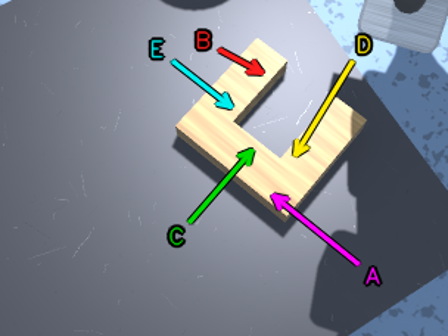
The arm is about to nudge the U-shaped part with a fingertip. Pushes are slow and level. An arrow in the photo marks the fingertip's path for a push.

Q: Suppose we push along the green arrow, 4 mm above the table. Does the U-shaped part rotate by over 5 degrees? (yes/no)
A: no
